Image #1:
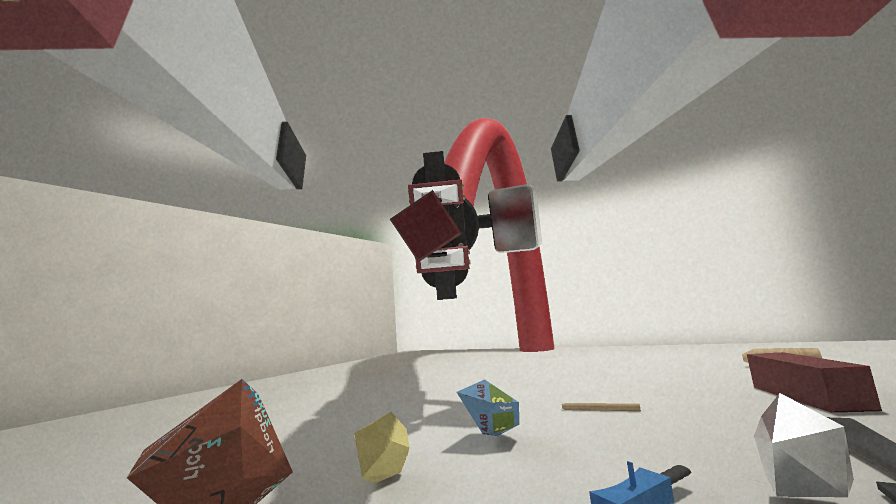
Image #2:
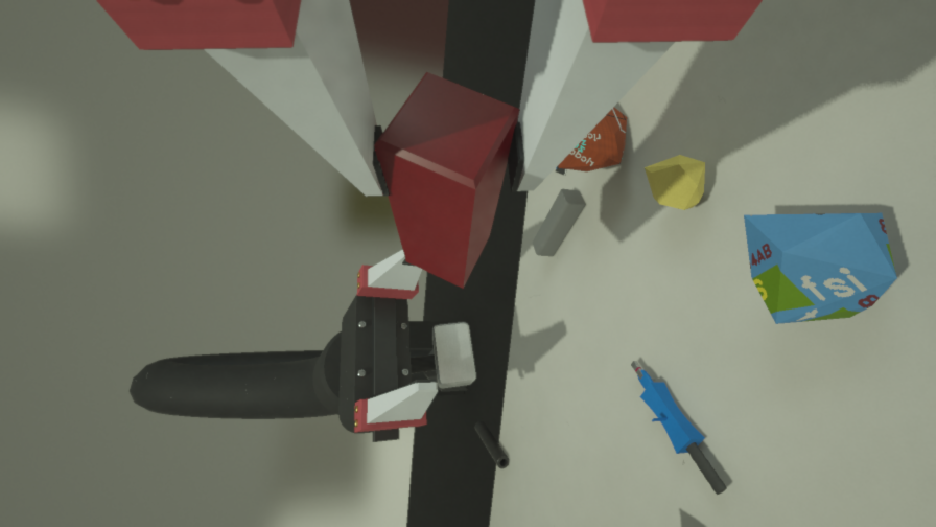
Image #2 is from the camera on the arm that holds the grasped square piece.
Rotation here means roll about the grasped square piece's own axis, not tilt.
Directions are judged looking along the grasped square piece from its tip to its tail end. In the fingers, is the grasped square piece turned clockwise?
no
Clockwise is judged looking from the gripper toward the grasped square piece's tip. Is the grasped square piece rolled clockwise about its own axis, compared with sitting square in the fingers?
yes
